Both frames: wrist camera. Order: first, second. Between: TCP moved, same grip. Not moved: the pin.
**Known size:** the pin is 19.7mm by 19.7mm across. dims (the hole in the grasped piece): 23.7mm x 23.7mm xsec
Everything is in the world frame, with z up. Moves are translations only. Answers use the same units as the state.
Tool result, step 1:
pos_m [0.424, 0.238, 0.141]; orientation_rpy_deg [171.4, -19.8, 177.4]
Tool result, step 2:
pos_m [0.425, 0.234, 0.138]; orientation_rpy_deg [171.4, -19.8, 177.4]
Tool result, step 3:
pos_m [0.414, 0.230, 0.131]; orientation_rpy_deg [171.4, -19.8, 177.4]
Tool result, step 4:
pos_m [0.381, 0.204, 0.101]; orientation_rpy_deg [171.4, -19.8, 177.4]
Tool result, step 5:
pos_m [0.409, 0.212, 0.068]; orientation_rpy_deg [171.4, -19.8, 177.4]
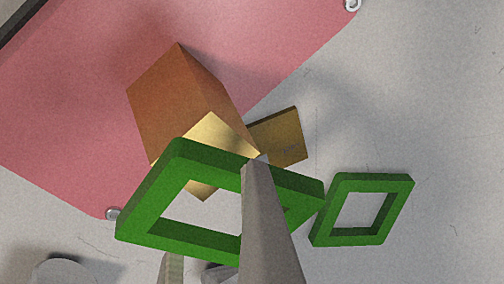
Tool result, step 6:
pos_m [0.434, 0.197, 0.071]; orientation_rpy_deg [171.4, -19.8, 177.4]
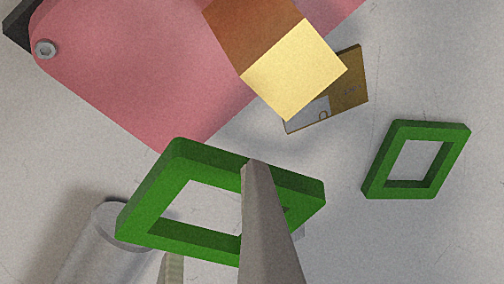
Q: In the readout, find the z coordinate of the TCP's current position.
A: 0.071
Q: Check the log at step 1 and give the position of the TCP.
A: [0.424, 0.238, 0.141]
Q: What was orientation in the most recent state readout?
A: [171.4, -19.8, 177.4]
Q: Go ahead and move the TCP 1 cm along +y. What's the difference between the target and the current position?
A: [0.000, 0.010, 0.000]
